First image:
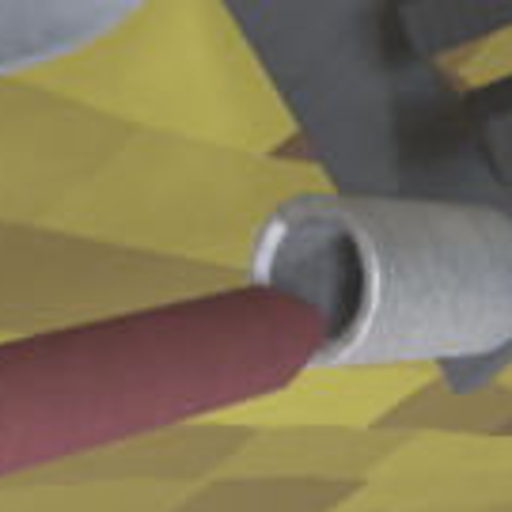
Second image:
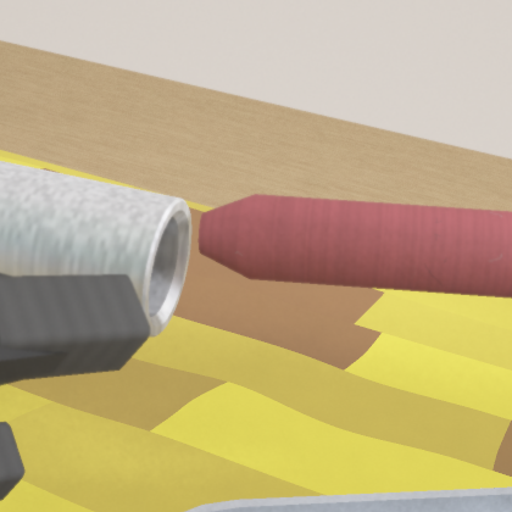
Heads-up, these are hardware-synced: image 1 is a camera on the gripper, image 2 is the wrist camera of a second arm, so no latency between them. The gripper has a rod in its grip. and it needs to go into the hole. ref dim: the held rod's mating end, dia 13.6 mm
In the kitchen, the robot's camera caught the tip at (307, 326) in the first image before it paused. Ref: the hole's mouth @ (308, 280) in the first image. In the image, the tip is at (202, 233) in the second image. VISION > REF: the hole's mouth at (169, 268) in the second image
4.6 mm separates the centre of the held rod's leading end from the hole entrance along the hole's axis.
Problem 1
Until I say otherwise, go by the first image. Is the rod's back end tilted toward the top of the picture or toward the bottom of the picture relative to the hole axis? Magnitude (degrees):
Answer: 9 deg down
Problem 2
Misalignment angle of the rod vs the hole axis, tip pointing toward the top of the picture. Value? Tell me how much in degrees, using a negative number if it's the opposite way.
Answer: 9
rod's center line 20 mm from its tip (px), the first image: (193, 357)
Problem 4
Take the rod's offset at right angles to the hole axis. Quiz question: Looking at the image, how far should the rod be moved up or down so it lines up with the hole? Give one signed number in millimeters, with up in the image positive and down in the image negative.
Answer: +6.0 mm
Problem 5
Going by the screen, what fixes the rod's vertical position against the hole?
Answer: Bring it higher
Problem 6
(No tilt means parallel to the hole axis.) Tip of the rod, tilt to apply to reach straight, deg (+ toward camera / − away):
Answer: -2°
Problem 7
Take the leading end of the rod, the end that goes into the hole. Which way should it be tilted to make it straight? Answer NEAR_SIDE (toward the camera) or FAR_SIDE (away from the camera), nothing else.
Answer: FAR_SIDE
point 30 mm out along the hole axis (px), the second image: (349, 307)
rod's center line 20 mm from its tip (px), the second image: (326, 241)
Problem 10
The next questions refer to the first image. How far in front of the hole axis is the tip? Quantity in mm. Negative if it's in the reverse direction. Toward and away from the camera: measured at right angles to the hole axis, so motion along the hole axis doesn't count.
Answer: 3.7
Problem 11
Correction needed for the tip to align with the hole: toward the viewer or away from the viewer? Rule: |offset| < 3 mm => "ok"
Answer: away
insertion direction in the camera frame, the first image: [0.71, -0.03, 0.71]
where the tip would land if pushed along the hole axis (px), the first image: (330, 325)
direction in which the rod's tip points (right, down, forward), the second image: [-1.00, -0.07, 0.05]
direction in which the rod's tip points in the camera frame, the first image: [0.72, -0.18, 0.67]
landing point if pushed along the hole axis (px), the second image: (174, 227)
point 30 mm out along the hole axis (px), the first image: (138, 282)
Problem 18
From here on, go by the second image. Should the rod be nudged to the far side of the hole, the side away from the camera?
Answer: Yes
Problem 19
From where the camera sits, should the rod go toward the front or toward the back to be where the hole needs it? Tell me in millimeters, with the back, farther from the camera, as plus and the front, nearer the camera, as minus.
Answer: +2.2 mm
